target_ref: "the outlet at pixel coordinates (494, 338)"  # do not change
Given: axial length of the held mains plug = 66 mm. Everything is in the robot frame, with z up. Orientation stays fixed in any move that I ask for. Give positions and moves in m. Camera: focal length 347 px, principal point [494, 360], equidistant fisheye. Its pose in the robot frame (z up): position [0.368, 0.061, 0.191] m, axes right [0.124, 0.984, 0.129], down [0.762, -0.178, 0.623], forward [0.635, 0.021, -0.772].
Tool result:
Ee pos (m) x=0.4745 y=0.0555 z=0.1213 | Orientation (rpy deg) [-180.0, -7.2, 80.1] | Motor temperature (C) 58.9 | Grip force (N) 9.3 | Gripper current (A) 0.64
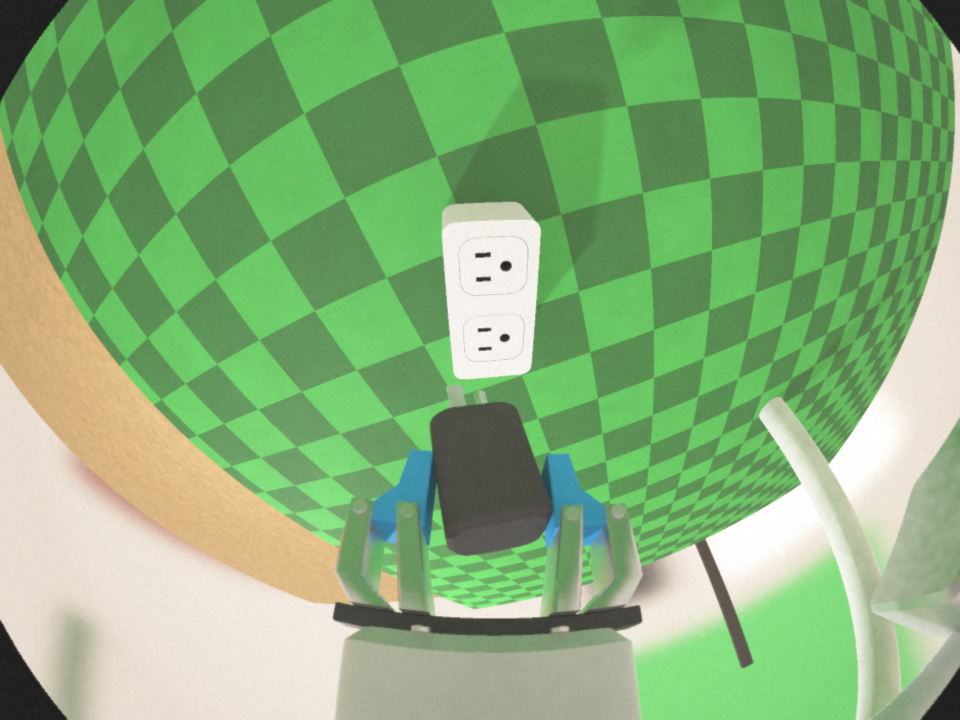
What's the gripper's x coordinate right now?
0.4745
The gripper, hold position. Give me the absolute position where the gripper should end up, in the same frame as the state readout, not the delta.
x=0.4745 y=0.0555 z=0.1213
